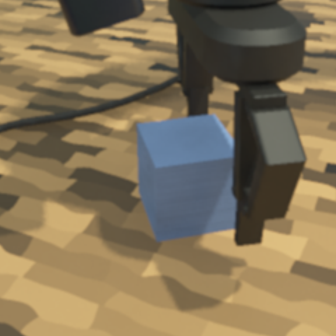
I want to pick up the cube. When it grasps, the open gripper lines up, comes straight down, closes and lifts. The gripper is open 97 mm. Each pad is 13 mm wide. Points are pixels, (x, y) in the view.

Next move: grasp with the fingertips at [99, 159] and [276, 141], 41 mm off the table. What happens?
It's held firmly, and lifts cleanly.
